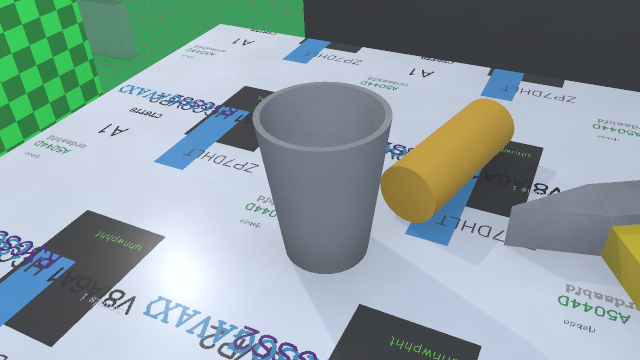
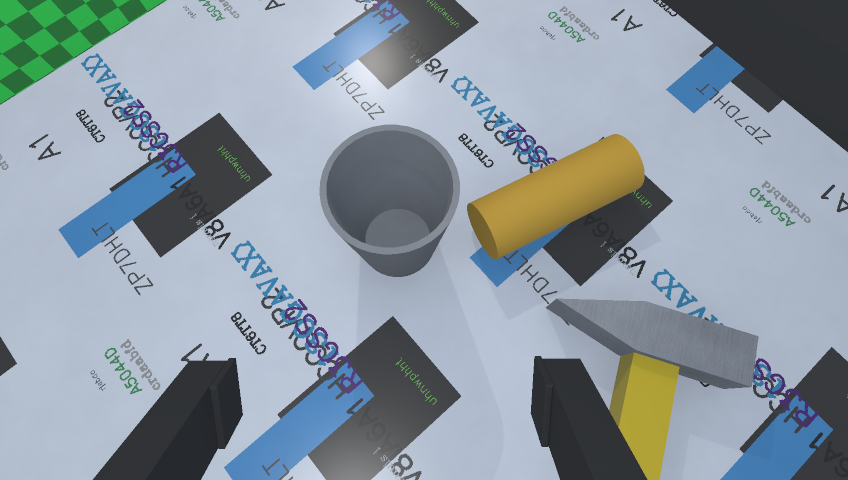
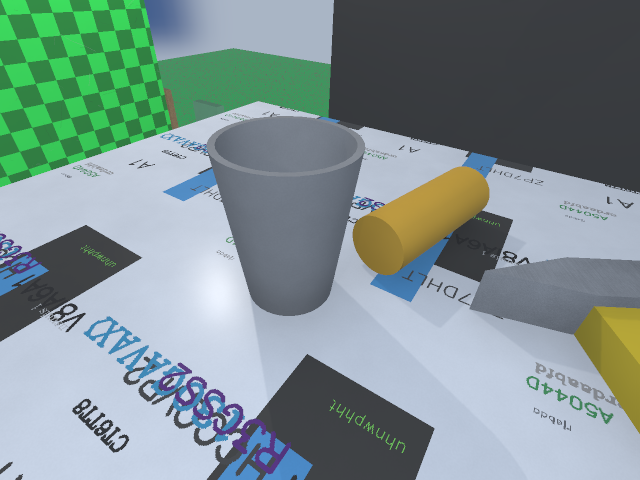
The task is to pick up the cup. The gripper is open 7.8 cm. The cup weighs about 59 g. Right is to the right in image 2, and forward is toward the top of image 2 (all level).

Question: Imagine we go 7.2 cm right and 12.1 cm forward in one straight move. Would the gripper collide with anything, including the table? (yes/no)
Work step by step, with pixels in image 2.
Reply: Path of the gripper's tip: (386, 385) to (608, 11)
Height above the table: 19.5 cm to 19.5 cm
Nothing is in the way.
Answer: no
